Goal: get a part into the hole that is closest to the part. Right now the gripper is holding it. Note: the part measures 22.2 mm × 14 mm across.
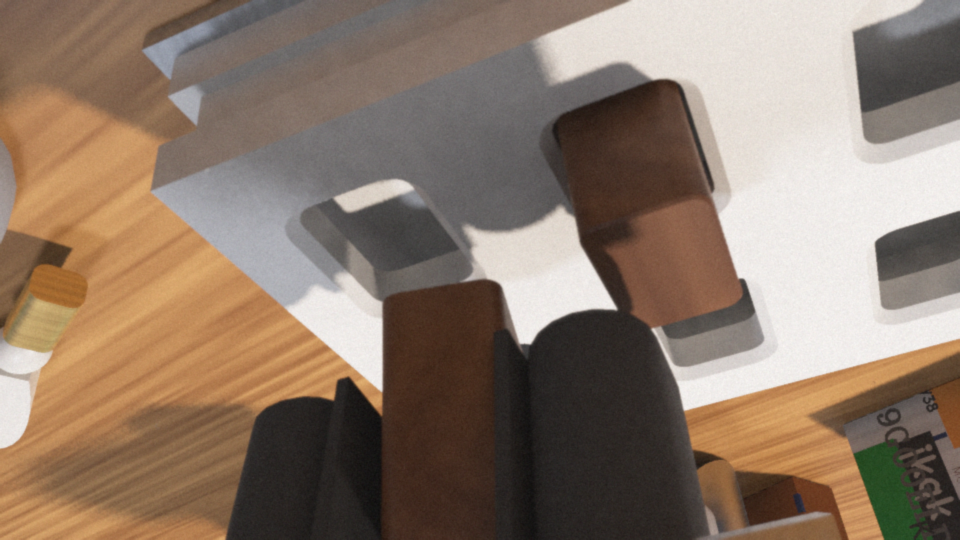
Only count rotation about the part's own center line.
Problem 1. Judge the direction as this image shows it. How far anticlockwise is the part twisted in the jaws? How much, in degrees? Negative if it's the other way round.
-12

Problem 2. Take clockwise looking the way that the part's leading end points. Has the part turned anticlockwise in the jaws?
no

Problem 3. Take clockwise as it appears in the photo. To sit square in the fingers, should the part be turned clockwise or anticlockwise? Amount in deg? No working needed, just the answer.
anticlockwise, 12°
